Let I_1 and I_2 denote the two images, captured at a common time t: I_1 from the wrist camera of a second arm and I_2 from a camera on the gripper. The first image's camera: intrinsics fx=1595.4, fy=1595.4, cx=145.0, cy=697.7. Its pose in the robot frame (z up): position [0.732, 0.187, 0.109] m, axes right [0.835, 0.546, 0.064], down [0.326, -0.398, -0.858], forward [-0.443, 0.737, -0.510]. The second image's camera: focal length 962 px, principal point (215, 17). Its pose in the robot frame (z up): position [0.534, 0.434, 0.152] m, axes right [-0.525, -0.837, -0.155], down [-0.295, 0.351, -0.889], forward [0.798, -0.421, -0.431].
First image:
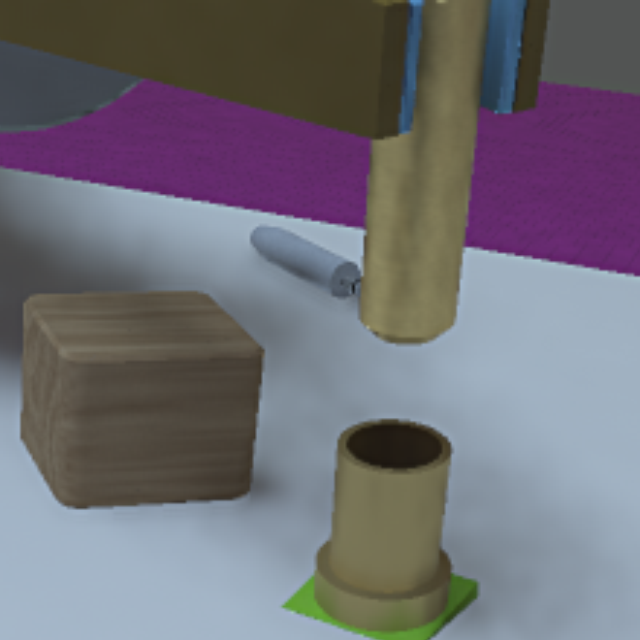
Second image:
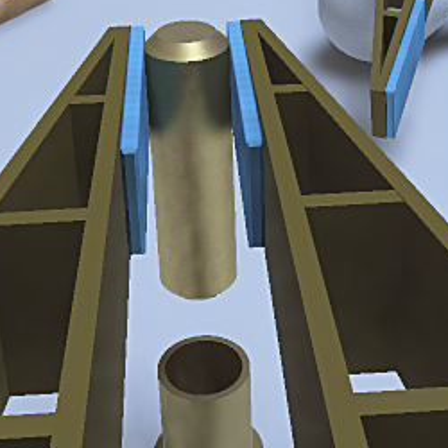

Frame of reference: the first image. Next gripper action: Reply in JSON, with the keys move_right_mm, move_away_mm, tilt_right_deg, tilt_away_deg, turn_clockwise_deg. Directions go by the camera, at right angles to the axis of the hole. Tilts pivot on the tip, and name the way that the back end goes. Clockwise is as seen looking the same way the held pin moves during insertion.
{"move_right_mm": -0.1, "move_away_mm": 0.1, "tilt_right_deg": 0, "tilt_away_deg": 0, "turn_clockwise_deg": 0}
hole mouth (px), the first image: (394, 445)
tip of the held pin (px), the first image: (405, 331)
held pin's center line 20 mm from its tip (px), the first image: (419, 183)
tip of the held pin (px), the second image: (198, 283)
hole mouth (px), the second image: (203, 366)
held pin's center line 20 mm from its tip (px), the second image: (193, 179)
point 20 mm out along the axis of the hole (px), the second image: (198, 270)
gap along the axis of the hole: 17.4 mm
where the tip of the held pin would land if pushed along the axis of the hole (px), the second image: (203, 366)
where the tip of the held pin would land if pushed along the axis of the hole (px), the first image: (395, 446)
